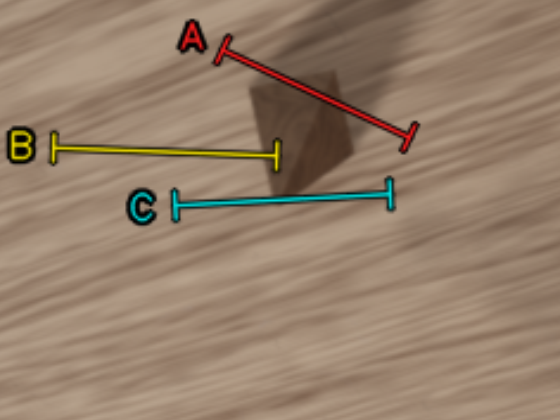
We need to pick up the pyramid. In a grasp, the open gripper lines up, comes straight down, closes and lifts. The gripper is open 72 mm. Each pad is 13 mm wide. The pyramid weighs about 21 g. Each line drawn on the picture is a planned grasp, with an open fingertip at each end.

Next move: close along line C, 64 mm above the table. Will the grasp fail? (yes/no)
no
